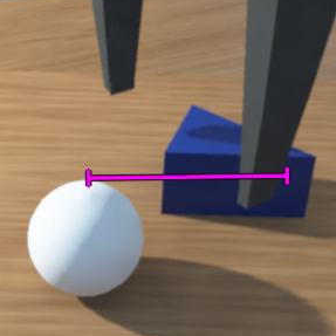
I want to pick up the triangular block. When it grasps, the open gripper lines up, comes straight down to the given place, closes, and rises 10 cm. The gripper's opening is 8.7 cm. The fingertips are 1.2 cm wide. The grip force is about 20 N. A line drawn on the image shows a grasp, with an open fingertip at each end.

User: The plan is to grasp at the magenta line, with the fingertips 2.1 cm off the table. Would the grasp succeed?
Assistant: No
